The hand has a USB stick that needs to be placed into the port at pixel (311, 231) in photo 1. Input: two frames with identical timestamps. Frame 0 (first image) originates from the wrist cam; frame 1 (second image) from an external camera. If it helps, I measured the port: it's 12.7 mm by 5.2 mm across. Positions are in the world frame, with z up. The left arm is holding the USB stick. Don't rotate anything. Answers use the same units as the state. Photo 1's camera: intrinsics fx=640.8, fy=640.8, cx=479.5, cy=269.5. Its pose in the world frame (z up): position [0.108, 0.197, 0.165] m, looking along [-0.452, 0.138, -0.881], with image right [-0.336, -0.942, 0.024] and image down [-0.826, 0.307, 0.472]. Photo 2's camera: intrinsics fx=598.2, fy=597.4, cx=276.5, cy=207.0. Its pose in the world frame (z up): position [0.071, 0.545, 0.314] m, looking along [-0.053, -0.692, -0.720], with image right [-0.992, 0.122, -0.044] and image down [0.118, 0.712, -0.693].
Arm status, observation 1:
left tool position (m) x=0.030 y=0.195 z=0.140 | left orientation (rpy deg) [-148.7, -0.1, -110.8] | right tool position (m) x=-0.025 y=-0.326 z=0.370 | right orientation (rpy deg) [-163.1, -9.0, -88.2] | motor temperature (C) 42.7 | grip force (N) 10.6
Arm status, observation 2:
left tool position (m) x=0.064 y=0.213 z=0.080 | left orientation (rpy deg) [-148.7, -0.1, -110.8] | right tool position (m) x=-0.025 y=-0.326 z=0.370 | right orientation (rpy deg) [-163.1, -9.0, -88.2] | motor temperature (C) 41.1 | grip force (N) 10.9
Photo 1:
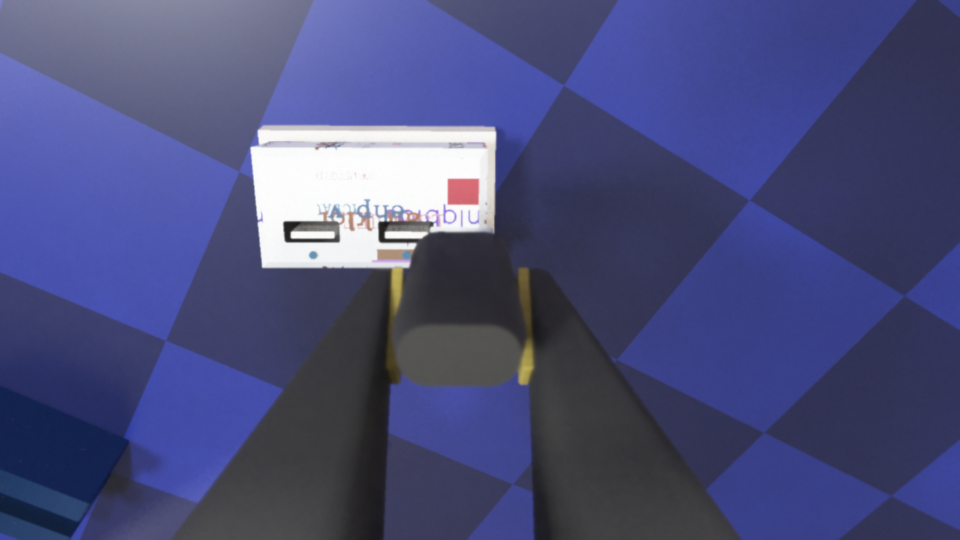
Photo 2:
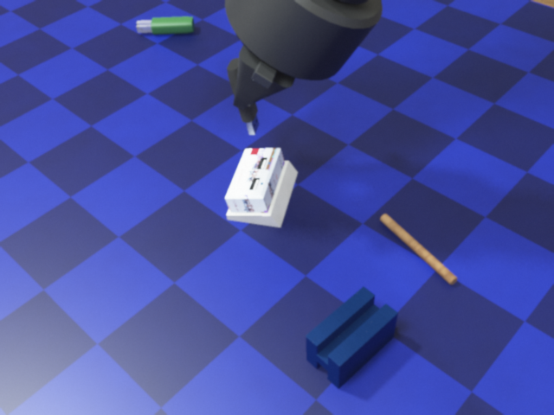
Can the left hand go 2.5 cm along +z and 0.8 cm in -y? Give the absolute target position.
x=0.064 y=0.205 z=0.105
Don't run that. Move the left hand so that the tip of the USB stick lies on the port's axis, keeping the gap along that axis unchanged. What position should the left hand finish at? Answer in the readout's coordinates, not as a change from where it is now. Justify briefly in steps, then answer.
Now at x=0.064 y=0.213 z=0.080
Move by x=0.008 y=0.033 z=0.001
x: 0.064 + 0.008 = 0.072
y: 0.213 + 0.033 = 0.246
z: 0.080 + 0.001 = 0.081
So: x=0.072 y=0.246 z=0.081
